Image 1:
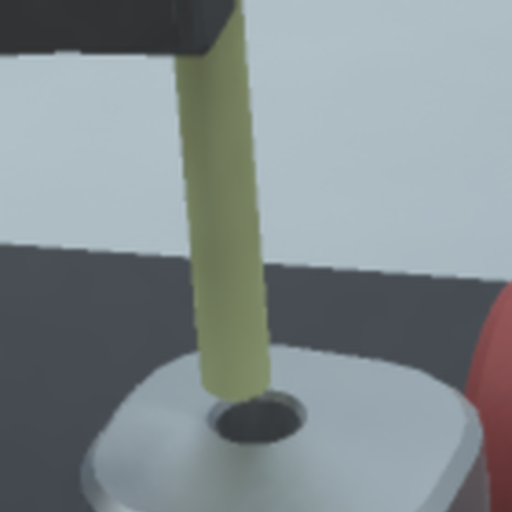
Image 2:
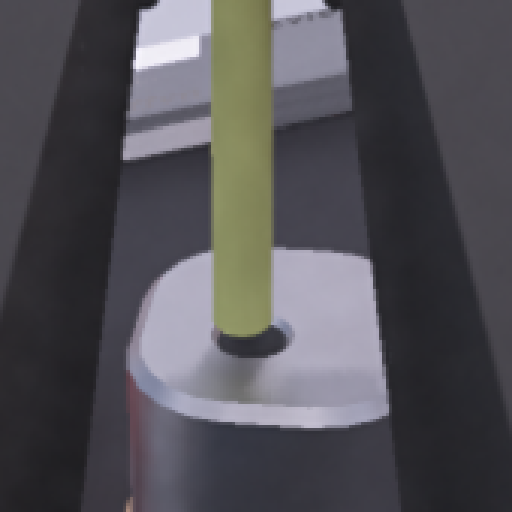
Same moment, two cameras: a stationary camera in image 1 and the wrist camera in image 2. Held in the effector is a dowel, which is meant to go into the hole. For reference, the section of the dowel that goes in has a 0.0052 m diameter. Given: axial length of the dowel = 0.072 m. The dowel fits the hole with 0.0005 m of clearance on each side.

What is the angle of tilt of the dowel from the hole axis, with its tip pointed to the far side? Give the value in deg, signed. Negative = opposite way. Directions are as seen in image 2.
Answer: -2
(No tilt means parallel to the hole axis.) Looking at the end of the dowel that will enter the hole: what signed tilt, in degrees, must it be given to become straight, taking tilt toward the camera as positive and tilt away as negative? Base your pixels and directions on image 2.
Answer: -2°
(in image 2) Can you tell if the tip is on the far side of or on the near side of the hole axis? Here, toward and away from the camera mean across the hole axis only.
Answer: near side
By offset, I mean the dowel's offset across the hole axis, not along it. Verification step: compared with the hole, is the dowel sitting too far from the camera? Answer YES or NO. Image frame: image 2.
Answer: NO
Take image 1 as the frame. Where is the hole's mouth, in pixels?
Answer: [257, 416]
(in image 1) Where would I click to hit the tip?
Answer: [236, 385]
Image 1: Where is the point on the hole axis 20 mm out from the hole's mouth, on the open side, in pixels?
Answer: [228, 185]
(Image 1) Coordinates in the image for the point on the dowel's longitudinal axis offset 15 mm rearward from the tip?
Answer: [222, 214]
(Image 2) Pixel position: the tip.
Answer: [242, 324]
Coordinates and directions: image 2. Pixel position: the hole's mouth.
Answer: [252, 335]
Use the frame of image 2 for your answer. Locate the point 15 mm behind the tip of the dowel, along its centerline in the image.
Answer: [242, 165]
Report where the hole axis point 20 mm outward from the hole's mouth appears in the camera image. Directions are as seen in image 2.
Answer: [252, 127]
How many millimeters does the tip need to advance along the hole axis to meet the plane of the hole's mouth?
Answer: 2.0 mm
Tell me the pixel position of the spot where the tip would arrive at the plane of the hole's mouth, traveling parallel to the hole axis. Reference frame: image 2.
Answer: [242, 345]
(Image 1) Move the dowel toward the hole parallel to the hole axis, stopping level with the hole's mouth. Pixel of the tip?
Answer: [239, 408]
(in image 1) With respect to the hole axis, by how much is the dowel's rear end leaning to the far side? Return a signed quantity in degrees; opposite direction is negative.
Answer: -1
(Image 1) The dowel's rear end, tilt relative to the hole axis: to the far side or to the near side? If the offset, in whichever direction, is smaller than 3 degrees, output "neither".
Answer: neither
